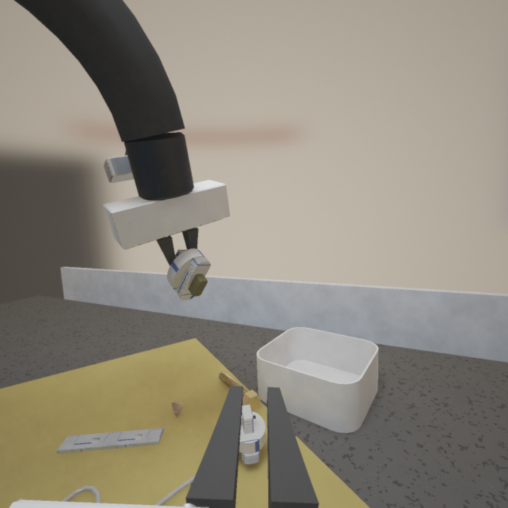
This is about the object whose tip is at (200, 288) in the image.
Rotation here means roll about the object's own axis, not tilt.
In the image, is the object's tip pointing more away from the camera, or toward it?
Toward
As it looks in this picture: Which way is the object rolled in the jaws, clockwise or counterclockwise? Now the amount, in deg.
26.1° clockwise
